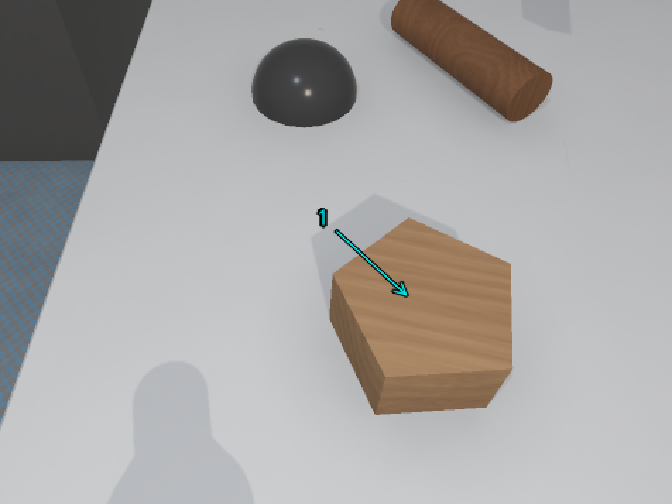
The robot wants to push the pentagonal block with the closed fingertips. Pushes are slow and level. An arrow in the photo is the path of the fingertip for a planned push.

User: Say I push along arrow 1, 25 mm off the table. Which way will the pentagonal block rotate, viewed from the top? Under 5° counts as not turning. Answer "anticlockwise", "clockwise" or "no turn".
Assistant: no turn
